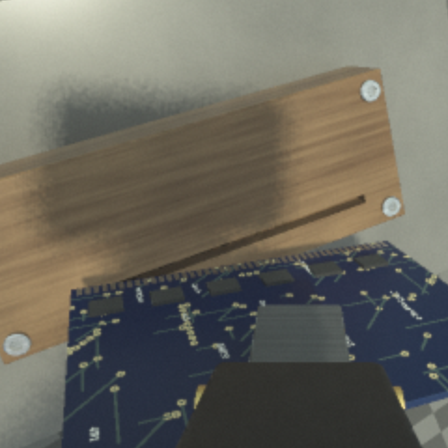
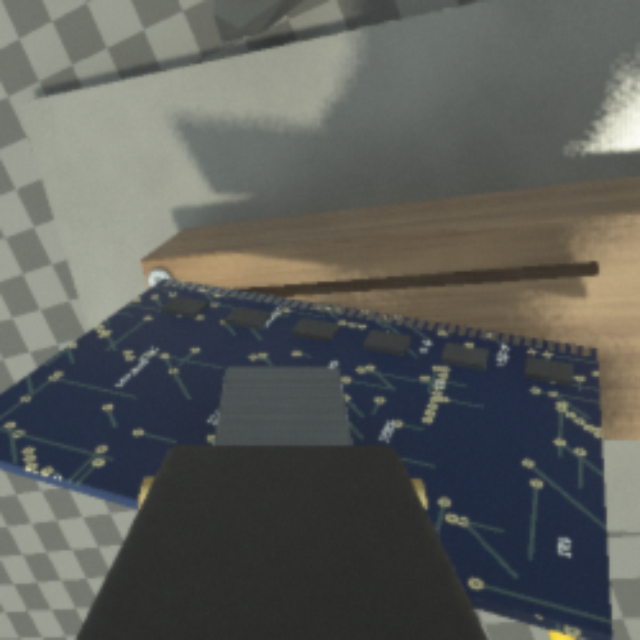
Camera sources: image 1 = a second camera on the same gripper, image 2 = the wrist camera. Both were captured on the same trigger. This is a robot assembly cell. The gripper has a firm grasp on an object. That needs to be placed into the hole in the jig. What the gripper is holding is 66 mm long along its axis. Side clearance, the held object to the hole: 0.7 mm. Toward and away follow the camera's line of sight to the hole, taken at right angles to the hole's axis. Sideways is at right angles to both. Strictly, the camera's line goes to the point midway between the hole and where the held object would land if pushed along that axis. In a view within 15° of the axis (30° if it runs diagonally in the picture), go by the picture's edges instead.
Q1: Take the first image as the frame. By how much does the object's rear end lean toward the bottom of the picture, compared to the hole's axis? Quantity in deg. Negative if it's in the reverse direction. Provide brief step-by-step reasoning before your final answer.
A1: Leading end at (245, 264)
20 mm back along its center line: (266, 297)
If it were straight, that would be at (265, 295)
The difference has a component of 2.7 px toward the bottom of the picture
At about 3.71 px/mm, that's 2.7 / 3.71 = 0.7 mm
Its rear end leans asin(0.7 / 20) = 2° that way, so its leading end points toward the top of the picture
Answer: 2

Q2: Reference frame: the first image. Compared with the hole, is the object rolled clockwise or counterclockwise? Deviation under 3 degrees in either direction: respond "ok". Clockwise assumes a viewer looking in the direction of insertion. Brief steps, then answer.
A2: Across its leading end, its midline runs from (80, 290) to (380, 243)
Matched to the hole, that would run from (89, 323) to (378, 214)
So it's rolled about 13° clockwise
Answer: Clockwise
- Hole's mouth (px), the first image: (232, 245)
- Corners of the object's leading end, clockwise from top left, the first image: (80, 287), (380, 241), (379, 246), (81, 293)
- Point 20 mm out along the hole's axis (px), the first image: (249, 271)
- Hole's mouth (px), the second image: (375, 284)
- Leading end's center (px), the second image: (358, 312)
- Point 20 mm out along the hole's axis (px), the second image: (352, 325)
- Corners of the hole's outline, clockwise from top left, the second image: (198, 291), (593, 261), (594, 275), (201, 302)
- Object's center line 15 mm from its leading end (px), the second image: (336, 345)
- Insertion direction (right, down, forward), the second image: [0.35, -0.31, 0.89]
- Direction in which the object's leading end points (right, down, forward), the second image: [0.36, -0.27, 0.89]
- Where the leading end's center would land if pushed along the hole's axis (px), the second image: (375, 283)
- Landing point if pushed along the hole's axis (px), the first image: (233, 246)

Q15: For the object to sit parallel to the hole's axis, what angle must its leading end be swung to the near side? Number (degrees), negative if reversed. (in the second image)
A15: 1
